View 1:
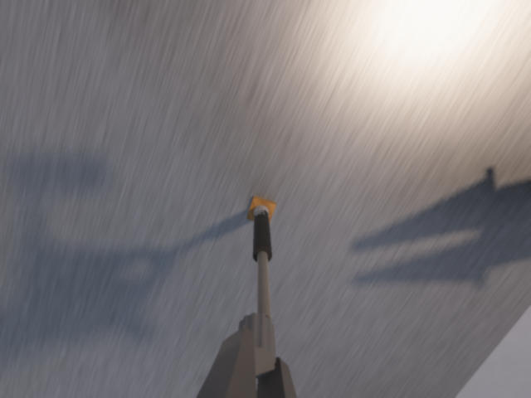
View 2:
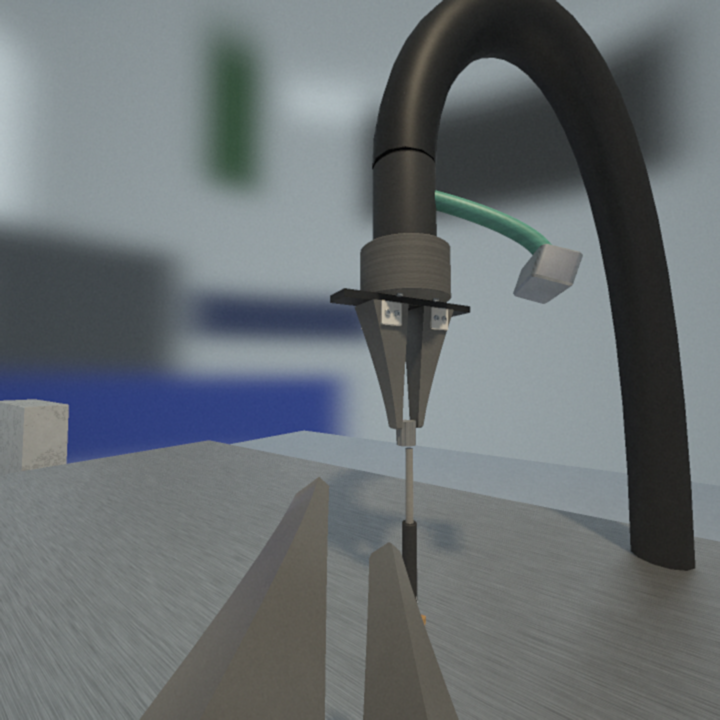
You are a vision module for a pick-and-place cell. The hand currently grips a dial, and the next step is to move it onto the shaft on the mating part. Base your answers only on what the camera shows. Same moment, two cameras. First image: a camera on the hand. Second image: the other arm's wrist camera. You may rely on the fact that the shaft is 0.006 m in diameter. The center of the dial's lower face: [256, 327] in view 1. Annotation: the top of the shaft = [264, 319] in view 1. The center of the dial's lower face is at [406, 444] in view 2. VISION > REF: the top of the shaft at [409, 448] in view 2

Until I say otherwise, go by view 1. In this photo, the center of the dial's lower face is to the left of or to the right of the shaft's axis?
left

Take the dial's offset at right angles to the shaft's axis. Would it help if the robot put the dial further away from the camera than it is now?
No

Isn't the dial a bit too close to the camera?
No

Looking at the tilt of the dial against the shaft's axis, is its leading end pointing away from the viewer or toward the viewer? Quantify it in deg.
0 degrees
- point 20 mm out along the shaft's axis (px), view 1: [265, 356]
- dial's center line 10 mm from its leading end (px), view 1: [255, 345]
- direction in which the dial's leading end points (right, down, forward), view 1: [-0.01, -0.33, 0.94]
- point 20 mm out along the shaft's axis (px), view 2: [409, 422]
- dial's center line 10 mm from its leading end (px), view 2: [406, 431]
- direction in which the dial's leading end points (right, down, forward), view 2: [0.00, 1.00, -0.06]
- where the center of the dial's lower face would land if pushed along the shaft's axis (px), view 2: [406, 447]
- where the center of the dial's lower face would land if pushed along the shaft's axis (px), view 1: [256, 324]
